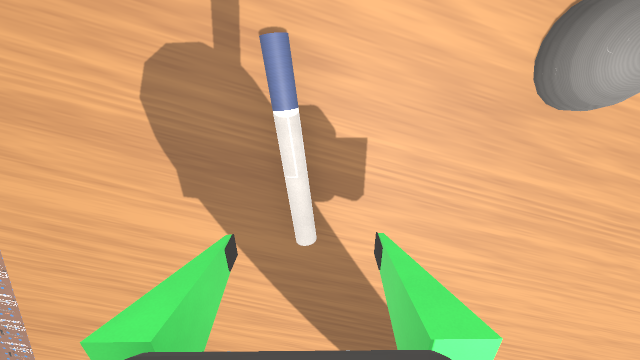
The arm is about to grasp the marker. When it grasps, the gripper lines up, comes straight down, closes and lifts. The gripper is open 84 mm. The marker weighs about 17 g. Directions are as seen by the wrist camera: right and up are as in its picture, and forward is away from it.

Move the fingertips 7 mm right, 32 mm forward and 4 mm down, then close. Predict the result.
The fingers miss it, and close on air.

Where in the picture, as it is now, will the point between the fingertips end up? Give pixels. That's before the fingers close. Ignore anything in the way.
(317, 238)

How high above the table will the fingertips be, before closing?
18 mm

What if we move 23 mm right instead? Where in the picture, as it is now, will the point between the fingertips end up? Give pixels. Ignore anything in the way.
(343, 243)
